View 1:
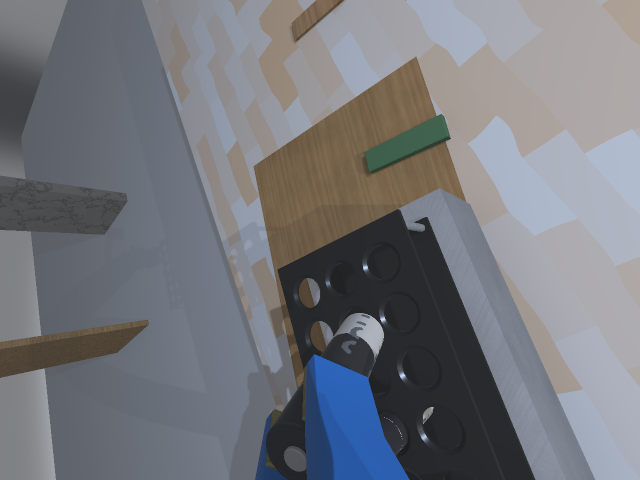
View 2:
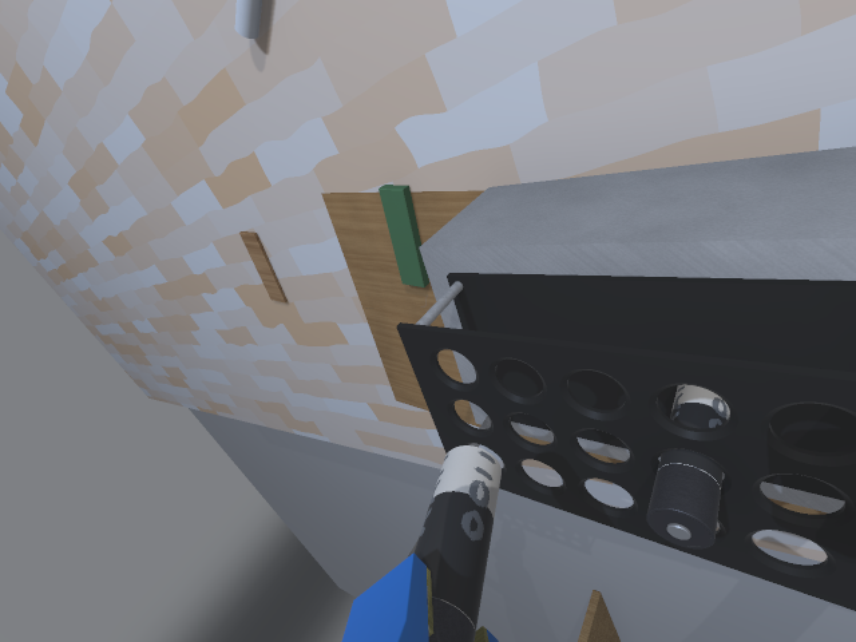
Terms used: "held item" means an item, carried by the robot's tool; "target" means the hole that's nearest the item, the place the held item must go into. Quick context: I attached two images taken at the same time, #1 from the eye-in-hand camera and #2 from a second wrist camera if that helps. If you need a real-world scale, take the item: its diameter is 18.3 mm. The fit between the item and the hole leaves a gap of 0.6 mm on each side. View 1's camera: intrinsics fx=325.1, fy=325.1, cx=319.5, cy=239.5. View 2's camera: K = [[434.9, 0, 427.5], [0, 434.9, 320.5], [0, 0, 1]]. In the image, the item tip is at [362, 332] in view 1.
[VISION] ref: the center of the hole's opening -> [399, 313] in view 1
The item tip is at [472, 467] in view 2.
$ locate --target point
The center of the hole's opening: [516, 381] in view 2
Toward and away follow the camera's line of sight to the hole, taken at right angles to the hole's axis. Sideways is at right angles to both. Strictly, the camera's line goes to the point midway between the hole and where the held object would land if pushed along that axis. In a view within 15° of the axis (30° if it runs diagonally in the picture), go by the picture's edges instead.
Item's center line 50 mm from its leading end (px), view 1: [319, 414]
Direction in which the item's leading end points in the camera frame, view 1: [0.37, -0.21, 0.91]
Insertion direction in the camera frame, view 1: [0.61, 0.04, 0.79]
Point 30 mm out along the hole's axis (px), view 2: [481, 440]
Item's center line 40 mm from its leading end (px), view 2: [442, 590]
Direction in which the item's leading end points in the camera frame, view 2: [0.27, -0.44, 0.86]
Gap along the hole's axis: 41.4 mm
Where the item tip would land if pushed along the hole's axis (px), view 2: [522, 381]
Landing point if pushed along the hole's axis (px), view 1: [402, 317]
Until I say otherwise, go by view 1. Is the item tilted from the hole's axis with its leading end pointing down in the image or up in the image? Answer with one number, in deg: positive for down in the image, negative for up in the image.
-19.6
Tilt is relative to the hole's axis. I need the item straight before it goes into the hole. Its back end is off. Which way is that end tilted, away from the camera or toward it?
Toward the camera.
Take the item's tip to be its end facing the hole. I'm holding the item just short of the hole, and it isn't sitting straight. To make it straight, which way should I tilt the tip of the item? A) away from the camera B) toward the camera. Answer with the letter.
B
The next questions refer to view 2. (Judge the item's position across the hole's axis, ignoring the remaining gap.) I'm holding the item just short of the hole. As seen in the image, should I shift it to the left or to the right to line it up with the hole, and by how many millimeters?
To the left, 1.9 mm
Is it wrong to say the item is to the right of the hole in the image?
No
